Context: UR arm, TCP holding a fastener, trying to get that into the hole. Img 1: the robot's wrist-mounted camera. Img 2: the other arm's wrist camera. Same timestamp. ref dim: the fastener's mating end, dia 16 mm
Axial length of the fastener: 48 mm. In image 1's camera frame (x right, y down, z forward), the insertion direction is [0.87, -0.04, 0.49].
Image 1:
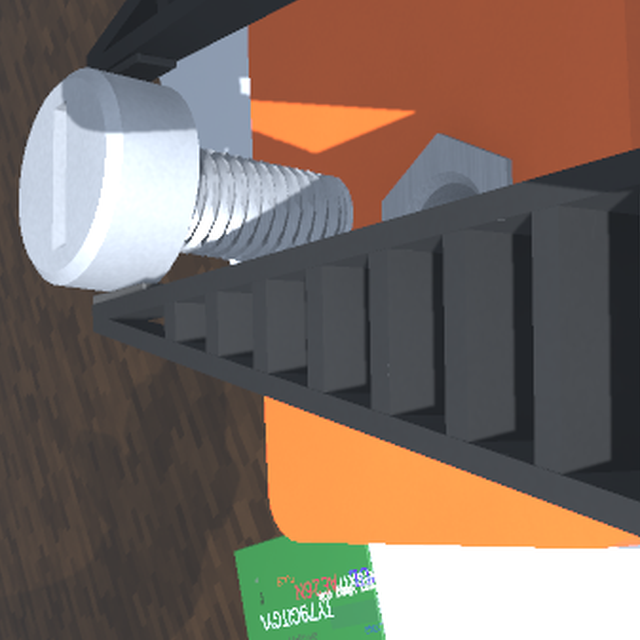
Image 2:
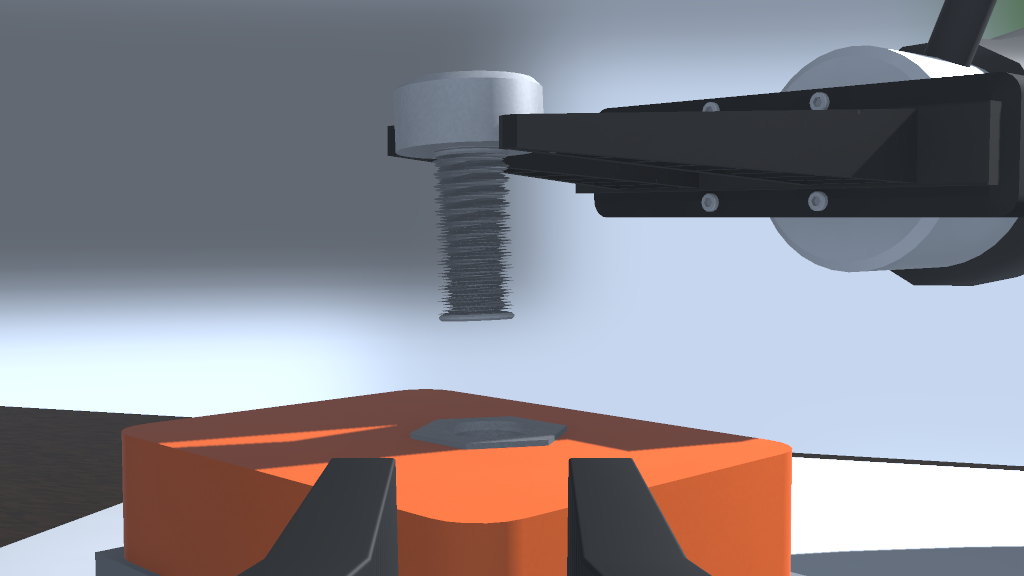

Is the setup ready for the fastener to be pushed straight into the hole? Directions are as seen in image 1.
No. Swing the fastener's rear end 4 degrees down in the image, pivoting on its tip. Shift the fastener 0.8 mm up in the image and 3.4 mm closer to the camera. Then slide it straight in.
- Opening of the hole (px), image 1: (441, 230)
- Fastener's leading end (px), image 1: (323, 224)
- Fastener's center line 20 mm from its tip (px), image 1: (222, 206)
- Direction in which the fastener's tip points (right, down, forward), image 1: [0.87, 0.03, 0.50]
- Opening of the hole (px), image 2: (490, 429)
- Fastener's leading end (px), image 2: (476, 319)
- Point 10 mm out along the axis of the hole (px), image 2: (490, 381)
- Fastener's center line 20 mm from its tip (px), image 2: (473, 222)
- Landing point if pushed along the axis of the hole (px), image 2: (477, 431)
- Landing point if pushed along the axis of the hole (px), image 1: (427, 234)
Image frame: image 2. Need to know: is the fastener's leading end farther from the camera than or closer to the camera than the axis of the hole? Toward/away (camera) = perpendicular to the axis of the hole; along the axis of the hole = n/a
Closer
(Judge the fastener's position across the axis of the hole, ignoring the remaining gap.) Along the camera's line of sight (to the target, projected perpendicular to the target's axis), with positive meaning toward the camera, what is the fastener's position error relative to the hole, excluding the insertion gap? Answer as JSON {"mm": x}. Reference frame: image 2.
{"mm": 2.3}
